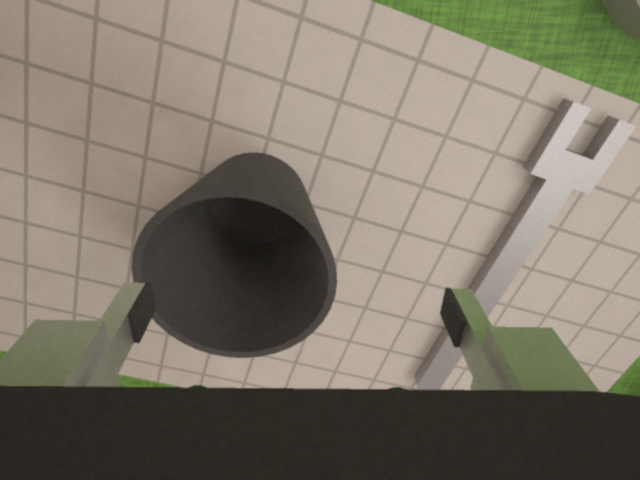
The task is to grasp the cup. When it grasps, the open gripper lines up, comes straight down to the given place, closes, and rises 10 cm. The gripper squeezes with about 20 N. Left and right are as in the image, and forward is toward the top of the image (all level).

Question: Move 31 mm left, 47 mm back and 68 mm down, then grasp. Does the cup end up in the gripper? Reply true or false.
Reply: true

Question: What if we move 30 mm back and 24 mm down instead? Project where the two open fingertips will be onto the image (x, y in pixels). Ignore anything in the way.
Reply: (188, 323) and (414, 326)

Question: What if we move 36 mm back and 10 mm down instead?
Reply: (181, 359) and (421, 362)

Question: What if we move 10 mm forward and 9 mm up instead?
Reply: (137, 286) and (455, 292)

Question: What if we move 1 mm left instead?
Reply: (151, 295) and (439, 300)

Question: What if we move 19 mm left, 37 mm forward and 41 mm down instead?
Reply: (115, 136) and (369, 144)

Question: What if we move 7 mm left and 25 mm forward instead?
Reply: (113, 221) and (430, 229)

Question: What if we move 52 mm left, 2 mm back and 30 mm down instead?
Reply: (34, 250) and (277, 256)

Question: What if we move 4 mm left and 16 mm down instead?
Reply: (158, 266) and (418, 271)
